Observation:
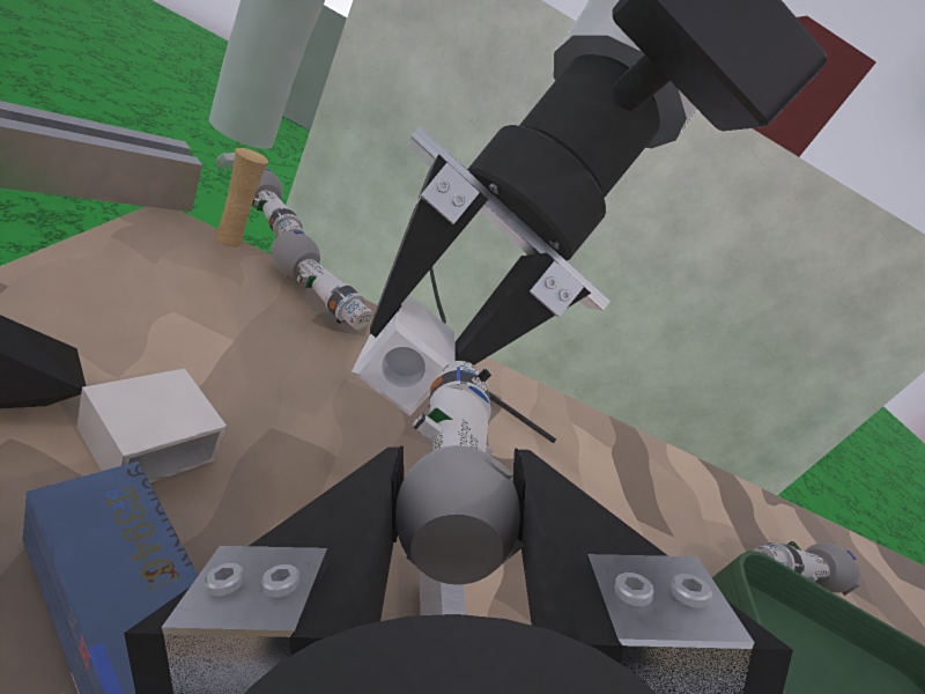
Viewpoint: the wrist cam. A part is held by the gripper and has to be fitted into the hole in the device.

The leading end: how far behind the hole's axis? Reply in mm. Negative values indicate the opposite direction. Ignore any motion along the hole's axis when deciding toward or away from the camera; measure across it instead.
-3

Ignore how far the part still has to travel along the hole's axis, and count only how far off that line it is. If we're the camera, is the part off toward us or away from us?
toward us

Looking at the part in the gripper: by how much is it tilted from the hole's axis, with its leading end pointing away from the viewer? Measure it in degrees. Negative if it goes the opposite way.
-5

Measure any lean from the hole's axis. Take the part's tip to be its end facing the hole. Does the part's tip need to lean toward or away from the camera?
It needs to lean away from the camera.

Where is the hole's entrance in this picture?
(403, 367)

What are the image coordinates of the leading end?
(460, 378)

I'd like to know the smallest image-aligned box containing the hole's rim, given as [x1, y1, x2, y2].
[381, 346, 425, 387]

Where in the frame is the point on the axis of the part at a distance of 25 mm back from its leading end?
(459, 412)

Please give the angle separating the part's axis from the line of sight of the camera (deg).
27

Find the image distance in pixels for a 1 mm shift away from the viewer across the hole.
2.4

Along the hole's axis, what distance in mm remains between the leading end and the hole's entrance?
11 mm

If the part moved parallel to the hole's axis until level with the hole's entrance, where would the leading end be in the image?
(459, 367)

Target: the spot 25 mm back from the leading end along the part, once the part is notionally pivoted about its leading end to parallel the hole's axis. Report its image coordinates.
(461, 407)
